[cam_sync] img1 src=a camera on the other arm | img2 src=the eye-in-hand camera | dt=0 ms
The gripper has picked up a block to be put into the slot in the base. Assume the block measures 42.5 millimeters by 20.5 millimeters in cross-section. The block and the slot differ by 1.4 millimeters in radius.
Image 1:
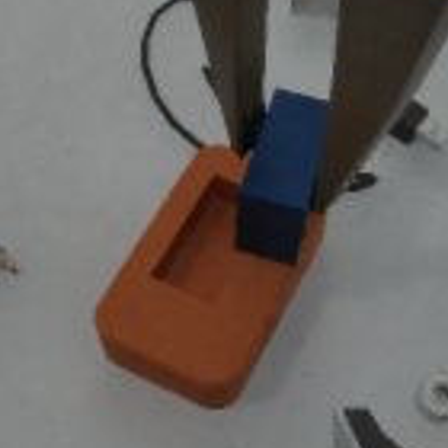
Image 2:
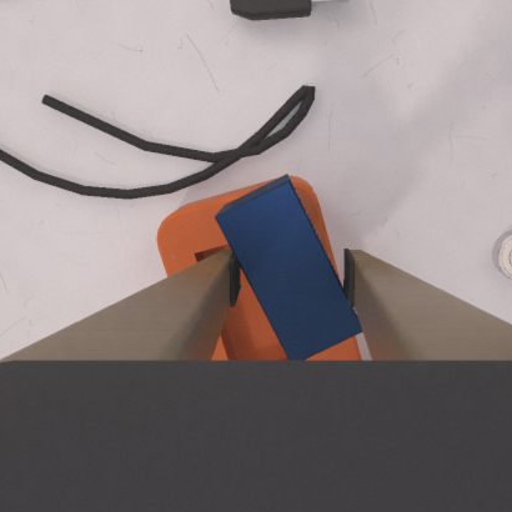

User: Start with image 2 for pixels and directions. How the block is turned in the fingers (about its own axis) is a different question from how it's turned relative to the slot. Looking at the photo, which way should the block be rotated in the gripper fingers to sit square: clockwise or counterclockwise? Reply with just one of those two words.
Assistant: clockwise
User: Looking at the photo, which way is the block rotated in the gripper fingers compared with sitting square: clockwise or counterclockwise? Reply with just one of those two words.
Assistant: counterclockwise
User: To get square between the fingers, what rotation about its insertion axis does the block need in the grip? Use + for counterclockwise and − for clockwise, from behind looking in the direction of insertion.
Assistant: -26°
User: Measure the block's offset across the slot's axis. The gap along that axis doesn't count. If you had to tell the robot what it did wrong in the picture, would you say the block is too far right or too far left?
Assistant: I'd say it's too far right.
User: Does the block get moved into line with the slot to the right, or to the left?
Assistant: left
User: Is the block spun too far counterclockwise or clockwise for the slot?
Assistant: Counterclockwise
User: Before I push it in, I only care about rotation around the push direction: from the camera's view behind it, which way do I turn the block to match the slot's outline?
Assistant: Clockwise
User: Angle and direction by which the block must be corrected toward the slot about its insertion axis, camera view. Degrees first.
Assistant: 11° clockwise
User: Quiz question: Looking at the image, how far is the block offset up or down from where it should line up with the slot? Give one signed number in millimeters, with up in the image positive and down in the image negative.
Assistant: +20 mm
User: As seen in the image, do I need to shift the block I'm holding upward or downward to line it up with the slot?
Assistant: downward
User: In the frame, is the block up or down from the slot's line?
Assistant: It's up from the line in the frame.
